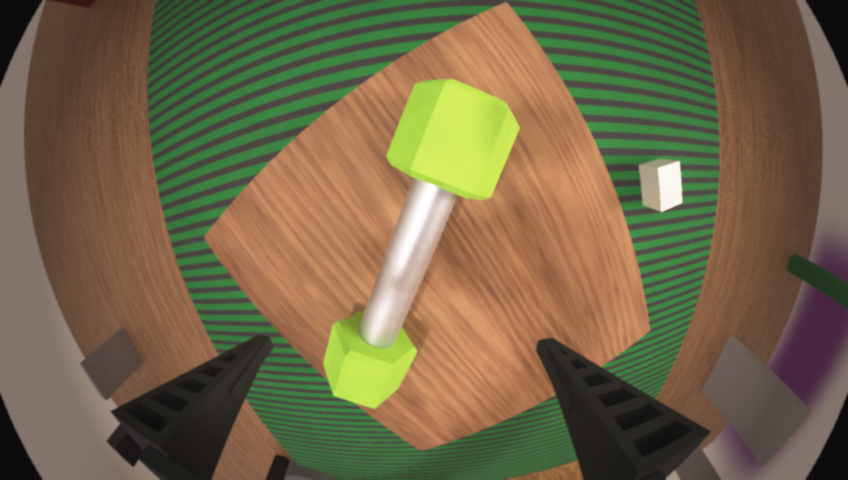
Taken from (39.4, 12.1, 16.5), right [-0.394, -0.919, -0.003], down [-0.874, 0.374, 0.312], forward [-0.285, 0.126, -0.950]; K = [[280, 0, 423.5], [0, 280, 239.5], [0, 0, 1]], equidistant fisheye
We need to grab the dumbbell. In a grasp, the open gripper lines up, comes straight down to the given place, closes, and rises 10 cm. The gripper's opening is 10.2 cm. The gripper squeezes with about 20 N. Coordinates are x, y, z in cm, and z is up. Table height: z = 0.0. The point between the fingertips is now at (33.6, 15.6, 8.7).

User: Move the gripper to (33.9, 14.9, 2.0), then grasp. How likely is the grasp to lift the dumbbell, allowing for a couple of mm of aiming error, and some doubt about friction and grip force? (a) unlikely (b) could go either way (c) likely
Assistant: b

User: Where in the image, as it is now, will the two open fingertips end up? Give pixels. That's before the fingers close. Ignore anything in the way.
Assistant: (330, 264) and (506, 262)

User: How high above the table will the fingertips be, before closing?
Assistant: 2.0 cm

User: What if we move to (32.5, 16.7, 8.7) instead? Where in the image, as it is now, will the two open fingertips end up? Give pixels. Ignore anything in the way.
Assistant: (269, 366) and (514, 373)

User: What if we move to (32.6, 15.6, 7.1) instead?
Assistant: (300, 336) and (528, 336)
